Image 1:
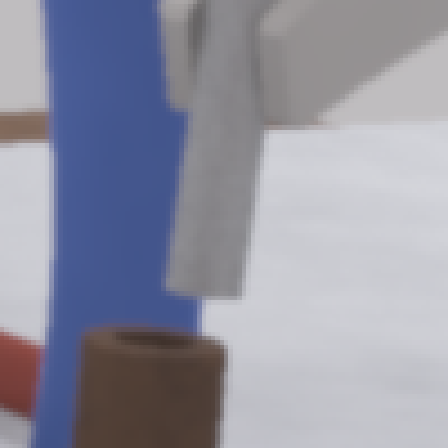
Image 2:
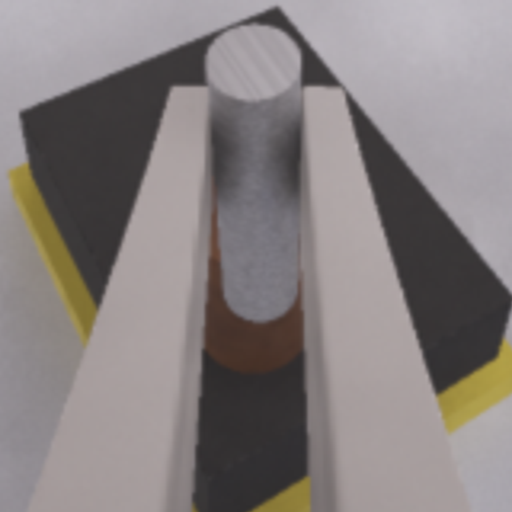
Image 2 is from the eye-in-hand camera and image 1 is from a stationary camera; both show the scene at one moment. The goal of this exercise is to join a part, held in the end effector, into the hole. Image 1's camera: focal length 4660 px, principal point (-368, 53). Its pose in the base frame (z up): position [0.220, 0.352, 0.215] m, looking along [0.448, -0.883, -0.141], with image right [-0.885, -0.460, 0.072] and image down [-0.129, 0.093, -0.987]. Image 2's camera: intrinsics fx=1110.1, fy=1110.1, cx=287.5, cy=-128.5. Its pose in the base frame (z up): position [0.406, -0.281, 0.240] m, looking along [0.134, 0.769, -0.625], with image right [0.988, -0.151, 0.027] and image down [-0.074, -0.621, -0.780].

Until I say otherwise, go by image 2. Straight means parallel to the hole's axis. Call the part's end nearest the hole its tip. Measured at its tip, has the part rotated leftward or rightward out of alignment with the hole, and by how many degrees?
Rightward, 2°
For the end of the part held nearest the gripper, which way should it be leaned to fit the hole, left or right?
right
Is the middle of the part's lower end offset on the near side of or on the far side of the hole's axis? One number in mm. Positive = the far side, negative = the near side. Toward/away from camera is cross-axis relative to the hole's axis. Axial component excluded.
-13.5
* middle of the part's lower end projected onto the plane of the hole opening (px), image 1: (201, 325)
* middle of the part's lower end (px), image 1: (204, 292)
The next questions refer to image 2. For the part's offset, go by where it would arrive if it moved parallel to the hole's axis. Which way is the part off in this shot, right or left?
It's off to the right.
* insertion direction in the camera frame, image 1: [-0.07, 0.99, 0.14]
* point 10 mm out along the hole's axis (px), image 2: (256, 172)
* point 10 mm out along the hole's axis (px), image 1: (162, 261)
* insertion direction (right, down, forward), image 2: [-0.03, 0.78, 0.62]
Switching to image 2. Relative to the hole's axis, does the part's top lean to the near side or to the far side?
near side
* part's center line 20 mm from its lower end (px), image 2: (258, 201)
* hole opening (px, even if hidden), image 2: (255, 215)
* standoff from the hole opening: 4.3 mm
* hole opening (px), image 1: (154, 339)
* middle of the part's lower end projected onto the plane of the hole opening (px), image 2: (260, 302)
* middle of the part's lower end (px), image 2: (260, 285)
